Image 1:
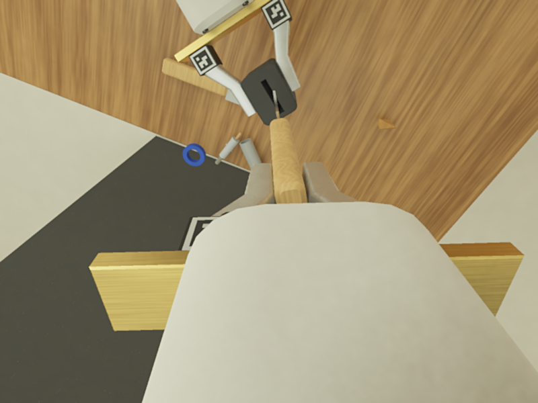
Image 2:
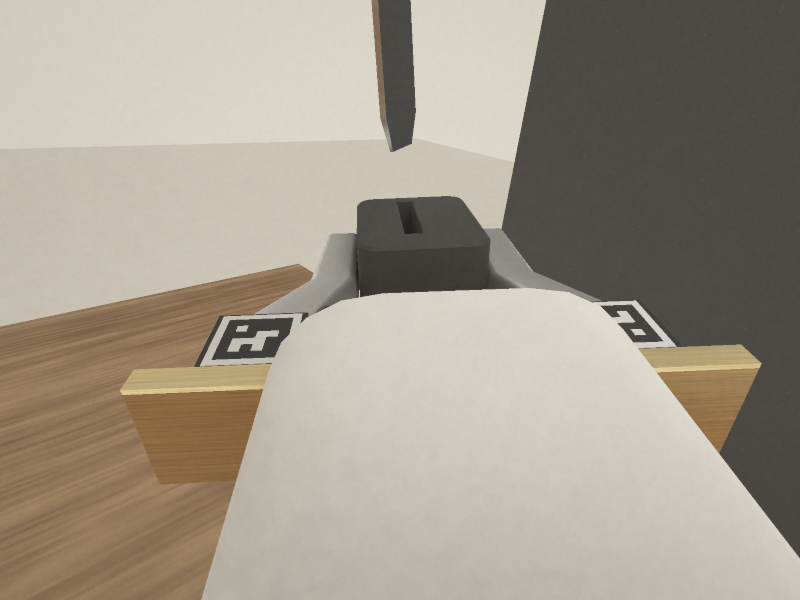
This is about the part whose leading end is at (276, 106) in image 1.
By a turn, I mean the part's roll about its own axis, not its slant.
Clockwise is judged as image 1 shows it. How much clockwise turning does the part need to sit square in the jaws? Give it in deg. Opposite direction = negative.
+9
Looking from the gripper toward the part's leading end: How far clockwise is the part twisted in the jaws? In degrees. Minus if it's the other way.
-9
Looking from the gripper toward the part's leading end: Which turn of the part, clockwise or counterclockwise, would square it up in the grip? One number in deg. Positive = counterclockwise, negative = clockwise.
-9
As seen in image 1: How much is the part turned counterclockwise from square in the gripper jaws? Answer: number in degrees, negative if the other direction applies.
+9
